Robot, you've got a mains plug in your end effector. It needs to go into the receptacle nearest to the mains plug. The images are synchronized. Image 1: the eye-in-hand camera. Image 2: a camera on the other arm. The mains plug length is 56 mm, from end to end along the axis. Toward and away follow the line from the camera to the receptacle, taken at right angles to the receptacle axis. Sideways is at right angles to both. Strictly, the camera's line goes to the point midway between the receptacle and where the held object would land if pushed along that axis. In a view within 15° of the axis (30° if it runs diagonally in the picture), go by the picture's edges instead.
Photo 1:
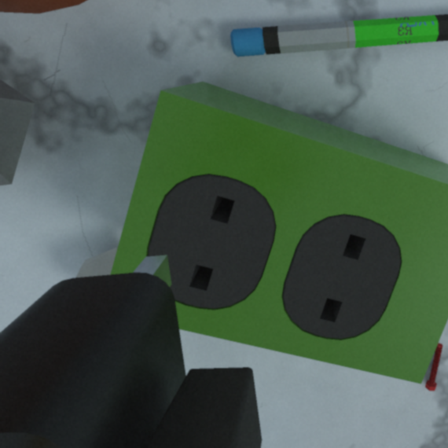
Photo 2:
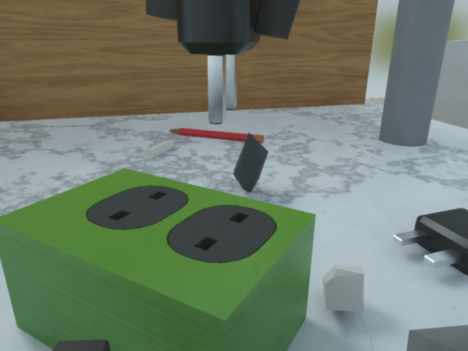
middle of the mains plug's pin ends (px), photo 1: (167, 319)
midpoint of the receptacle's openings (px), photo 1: (211, 244)
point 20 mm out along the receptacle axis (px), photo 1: (195, 275)
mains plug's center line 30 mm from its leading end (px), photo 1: (104, 433)
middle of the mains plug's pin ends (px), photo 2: (224, 114)
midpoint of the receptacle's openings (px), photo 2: (223, 229)
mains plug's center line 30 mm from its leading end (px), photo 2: (224, 11)
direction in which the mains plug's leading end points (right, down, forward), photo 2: [-0.01, 0.94, 0.35]
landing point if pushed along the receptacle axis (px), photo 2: (224, 230)
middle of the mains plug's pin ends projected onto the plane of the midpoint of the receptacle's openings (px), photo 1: (209, 241)

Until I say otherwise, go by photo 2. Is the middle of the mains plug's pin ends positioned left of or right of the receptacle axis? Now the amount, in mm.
right, 0.3 mm

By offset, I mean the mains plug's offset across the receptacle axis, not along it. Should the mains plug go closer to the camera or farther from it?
Farther

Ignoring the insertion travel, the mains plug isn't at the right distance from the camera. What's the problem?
It's too close to the camera.

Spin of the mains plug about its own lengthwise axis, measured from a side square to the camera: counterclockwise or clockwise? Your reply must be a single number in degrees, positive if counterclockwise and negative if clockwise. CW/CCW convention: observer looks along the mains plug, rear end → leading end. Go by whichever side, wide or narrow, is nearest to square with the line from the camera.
-9.9

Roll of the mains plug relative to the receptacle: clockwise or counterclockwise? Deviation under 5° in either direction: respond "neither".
counterclockwise

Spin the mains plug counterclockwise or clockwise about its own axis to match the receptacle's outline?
clockwise

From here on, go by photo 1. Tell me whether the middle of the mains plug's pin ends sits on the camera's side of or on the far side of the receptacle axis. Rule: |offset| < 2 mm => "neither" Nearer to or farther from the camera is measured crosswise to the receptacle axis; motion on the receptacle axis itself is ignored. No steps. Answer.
neither
